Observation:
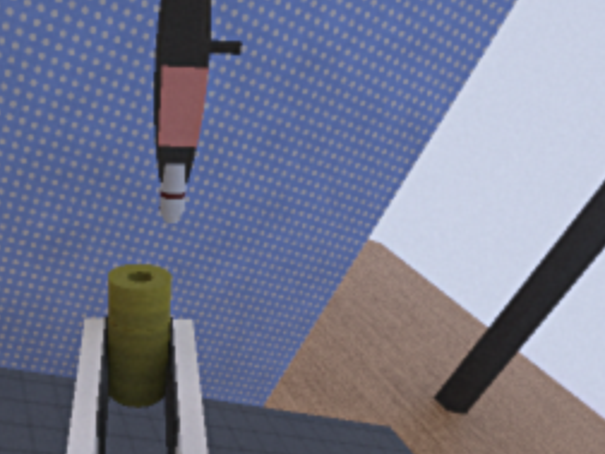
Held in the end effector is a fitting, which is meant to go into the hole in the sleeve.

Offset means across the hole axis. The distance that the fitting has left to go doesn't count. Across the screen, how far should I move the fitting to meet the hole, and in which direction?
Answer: 4.7 mm to the left
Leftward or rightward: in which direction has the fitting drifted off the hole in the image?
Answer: Rightward
